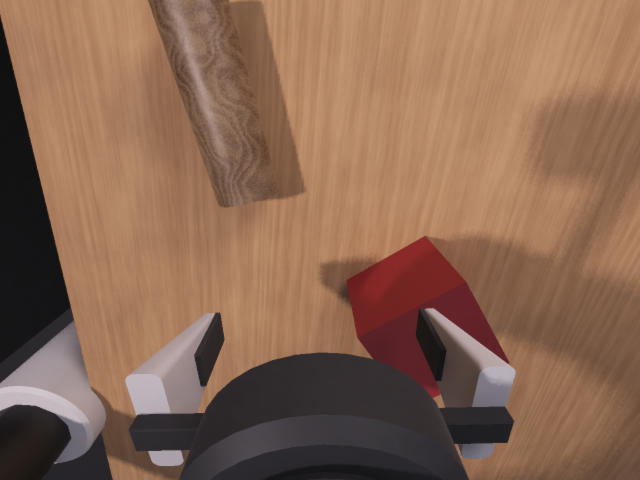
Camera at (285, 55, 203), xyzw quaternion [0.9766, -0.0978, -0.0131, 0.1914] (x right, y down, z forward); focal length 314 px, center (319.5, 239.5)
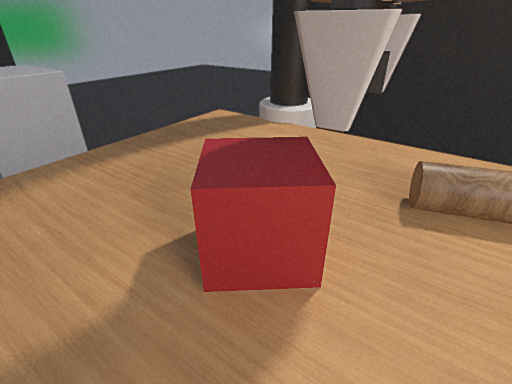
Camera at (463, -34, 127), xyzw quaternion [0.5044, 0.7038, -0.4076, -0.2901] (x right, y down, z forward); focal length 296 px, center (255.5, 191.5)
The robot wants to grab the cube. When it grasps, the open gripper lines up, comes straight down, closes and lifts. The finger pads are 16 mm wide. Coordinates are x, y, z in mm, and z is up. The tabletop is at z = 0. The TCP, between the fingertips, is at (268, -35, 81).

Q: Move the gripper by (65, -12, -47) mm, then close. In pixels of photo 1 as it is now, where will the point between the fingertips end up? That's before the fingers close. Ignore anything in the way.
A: (428, 274)

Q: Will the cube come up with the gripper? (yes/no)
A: no
